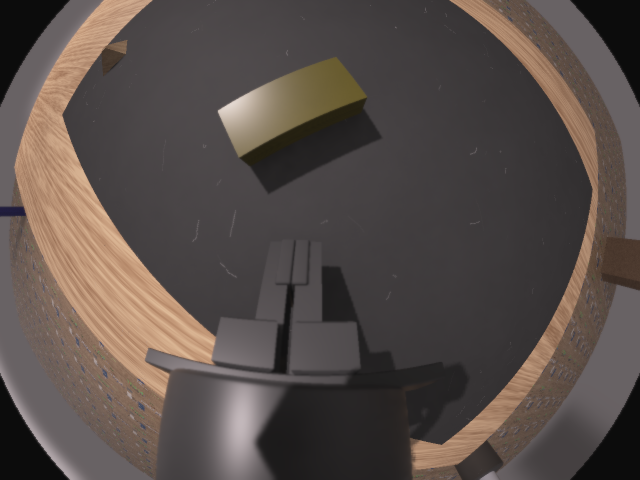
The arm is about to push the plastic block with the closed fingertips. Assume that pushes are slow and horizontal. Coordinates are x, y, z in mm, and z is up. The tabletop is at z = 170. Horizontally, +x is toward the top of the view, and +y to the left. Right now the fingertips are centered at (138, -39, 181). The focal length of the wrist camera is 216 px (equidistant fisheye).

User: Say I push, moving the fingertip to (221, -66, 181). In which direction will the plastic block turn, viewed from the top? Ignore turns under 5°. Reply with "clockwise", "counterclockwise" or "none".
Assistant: counterclockwise
